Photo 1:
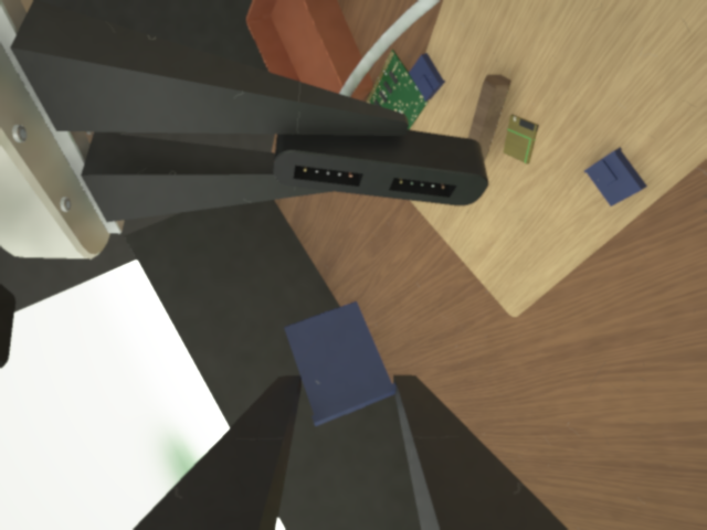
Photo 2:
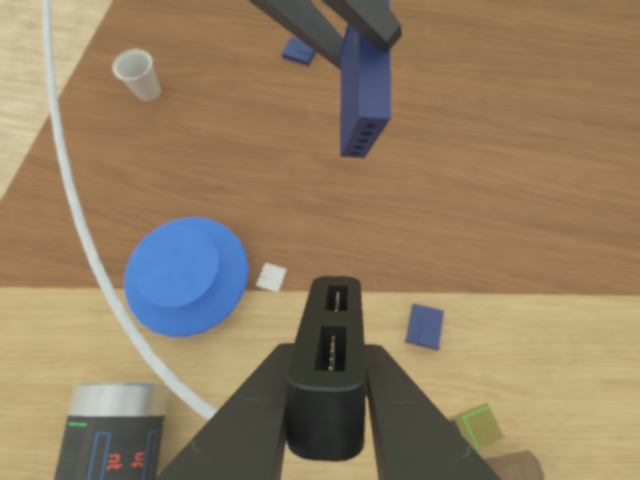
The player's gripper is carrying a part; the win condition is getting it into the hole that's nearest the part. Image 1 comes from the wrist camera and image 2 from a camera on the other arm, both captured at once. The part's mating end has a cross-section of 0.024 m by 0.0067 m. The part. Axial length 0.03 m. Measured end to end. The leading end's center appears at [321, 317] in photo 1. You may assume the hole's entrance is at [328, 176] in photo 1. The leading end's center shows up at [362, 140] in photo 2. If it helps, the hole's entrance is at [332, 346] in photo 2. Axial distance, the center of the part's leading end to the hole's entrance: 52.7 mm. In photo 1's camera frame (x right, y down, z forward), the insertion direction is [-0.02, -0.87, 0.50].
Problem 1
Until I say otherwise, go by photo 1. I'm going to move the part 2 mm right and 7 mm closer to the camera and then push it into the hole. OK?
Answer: No. Tilt the part's back end 21° left and 2° closer to the camera, pivoting on its leading end. Twist it 11° clockwise, as seen from its back end. Then make that move, and guide it straight in.
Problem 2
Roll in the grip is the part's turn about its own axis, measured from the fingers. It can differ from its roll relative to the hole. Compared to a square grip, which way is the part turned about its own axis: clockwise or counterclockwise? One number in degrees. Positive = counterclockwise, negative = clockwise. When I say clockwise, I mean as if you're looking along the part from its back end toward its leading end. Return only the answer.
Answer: -1
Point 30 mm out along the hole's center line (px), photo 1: [327, 246]
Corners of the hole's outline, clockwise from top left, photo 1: [295, 165], [363, 173], [359, 186], [293, 178]
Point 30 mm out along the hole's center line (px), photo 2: [333, 235]
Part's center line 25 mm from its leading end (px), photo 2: [362, 41]
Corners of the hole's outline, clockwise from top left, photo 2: [321, 325], [346, 326], [345, 371], [313, 370]
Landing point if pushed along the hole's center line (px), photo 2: [357, 348]
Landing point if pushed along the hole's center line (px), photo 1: [323, 187]
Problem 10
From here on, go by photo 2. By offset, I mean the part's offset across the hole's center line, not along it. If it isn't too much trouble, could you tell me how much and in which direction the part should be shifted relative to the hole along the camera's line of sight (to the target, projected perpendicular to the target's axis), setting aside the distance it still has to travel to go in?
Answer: 1 mm away from the camera
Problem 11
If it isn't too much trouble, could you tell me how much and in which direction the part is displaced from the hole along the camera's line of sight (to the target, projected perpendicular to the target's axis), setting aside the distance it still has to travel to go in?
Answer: 1 mm toward the camera
